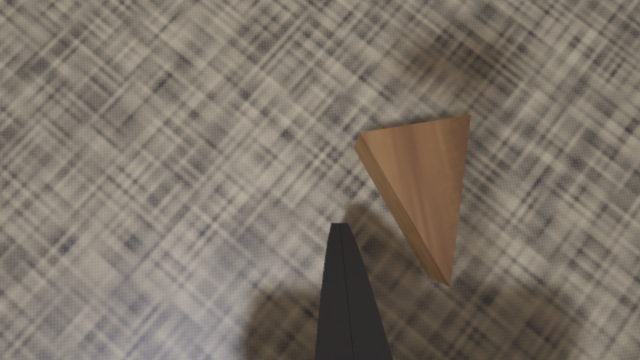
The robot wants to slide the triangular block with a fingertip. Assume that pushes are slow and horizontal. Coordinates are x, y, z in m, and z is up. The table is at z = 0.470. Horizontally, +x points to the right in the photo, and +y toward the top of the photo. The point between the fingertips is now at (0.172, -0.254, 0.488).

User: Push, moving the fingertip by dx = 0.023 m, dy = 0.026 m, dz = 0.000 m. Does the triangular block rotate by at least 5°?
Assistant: Yes

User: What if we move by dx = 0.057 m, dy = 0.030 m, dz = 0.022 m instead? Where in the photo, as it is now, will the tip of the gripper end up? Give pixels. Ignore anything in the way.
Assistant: (508, 142)

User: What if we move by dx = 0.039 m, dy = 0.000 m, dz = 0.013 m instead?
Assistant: (448, 230)
